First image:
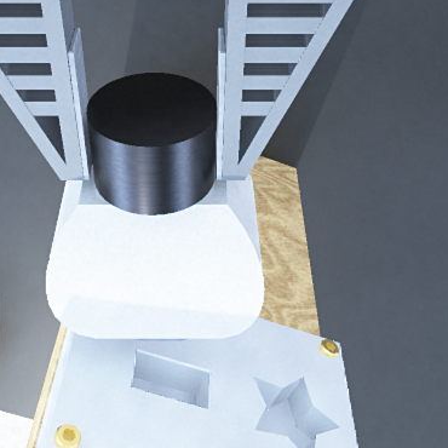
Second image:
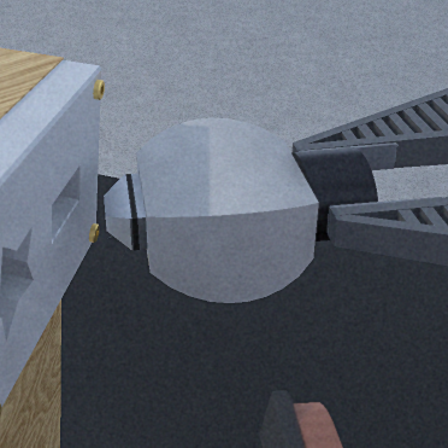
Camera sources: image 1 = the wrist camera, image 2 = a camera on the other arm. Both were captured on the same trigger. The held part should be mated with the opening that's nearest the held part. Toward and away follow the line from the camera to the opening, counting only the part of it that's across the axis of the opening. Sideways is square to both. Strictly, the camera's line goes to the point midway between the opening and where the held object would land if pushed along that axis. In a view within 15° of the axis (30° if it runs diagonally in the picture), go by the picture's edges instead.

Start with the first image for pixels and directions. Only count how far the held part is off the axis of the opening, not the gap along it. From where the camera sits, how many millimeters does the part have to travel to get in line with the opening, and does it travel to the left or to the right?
8.3 mm, to the right

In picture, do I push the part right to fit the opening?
Yes

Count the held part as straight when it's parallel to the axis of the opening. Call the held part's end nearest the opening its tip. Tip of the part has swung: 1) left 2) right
2

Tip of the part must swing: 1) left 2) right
1

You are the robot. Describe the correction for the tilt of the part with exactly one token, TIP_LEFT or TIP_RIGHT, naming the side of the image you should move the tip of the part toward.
TIP_LEFT

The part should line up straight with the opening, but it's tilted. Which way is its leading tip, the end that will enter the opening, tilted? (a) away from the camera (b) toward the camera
a

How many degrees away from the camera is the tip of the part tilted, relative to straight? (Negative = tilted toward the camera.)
13°

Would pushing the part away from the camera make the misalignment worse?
Yes

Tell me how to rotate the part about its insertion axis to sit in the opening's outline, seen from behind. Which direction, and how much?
Clockwise, 4 degrees
